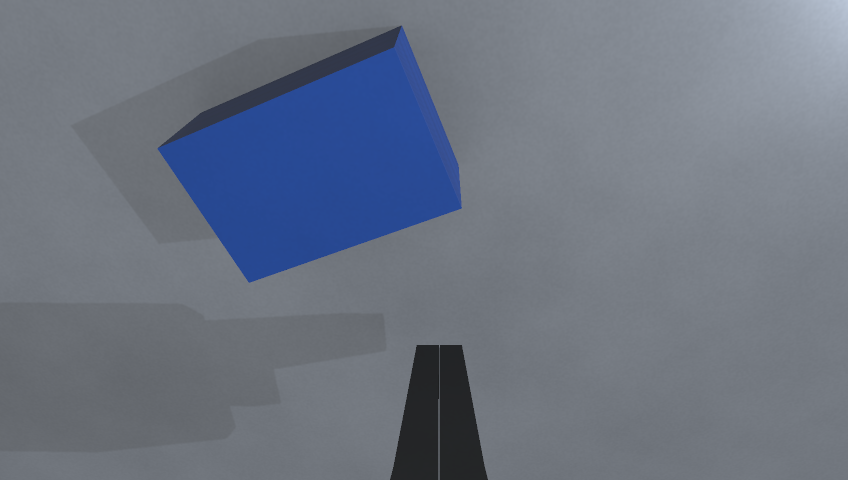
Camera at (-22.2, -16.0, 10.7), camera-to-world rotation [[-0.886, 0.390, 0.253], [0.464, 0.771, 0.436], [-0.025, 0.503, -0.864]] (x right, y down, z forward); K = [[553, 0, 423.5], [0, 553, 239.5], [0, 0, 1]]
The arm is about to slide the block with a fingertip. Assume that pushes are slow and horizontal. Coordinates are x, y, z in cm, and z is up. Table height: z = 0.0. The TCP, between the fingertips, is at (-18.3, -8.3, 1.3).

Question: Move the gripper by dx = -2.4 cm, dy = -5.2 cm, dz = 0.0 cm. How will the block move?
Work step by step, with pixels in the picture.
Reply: The push goes from (439, 361) to (429, 114).
In the picture, it goes mostly up.
The center of mass is at (323, 157). Projected to the push's height, it's at (320, 164).
The push's line passes right of the center of mass.
Pushing up, right of the center of mass, turns it counterclockwise.
Answer: It slides, and turns counterclockwise by about 40° (seen from above).
